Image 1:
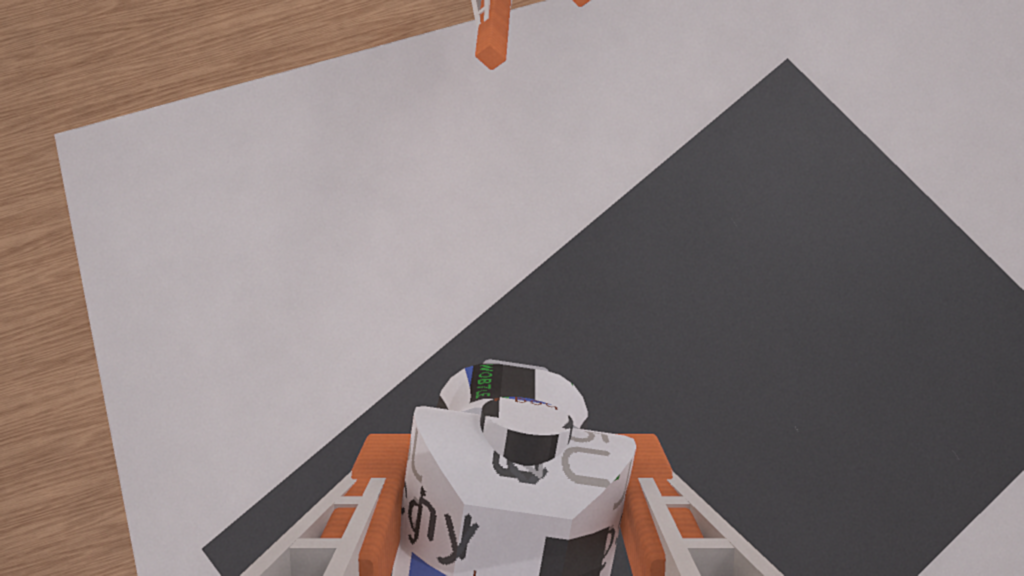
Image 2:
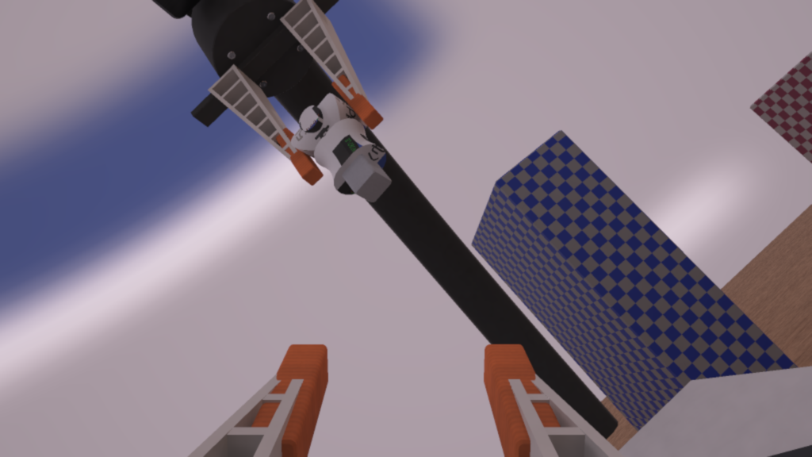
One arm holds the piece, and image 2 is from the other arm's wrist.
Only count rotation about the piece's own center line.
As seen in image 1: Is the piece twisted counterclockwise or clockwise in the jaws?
Clockwise
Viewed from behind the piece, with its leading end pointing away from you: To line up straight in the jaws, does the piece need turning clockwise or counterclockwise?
Counterclockwise
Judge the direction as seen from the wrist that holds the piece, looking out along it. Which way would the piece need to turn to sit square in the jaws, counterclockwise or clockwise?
Counterclockwise
